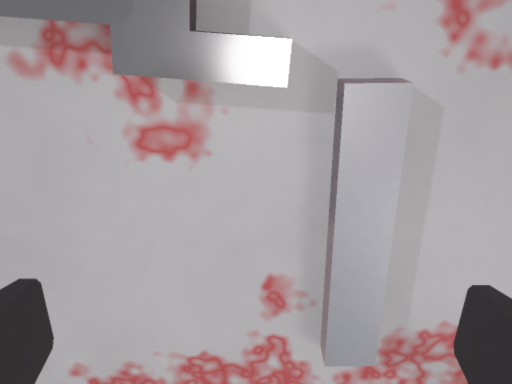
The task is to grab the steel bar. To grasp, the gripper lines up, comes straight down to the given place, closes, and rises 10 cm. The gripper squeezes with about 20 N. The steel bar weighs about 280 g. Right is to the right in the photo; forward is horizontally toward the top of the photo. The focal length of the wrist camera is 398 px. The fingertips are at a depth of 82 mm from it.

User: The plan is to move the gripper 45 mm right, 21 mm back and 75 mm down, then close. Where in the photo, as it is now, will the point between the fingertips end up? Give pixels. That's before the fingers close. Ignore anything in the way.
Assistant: [367, 230]

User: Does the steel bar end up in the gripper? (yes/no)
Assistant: yes

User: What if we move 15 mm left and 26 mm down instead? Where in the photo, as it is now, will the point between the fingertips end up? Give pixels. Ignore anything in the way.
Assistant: [197, 247]

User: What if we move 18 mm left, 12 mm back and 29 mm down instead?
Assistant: [192, 280]
